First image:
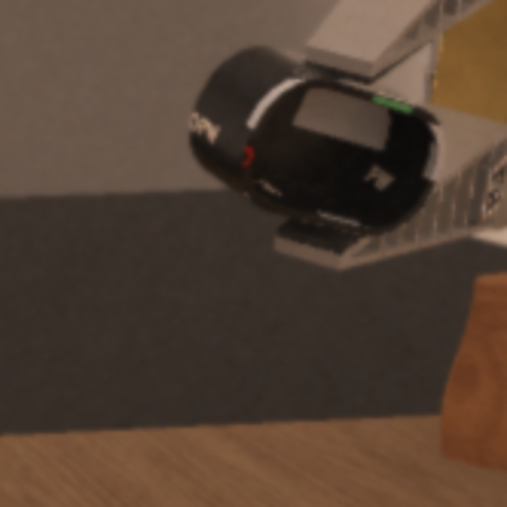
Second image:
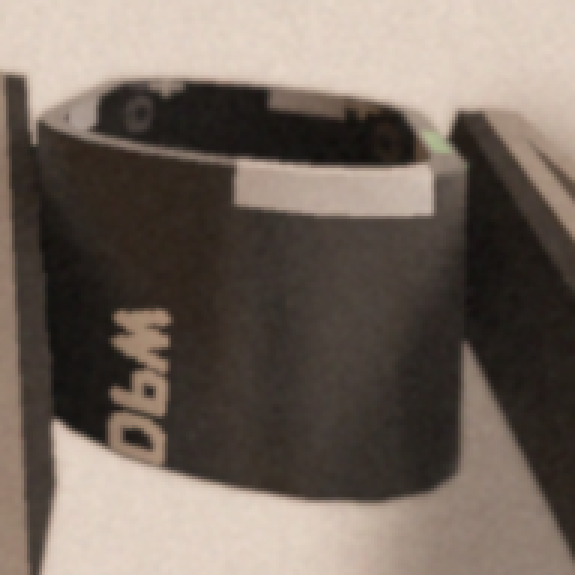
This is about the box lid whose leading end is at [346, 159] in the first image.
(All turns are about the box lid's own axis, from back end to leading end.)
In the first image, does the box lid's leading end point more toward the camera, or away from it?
toward

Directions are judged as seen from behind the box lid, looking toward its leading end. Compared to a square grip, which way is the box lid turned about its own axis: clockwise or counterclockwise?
counterclockwise
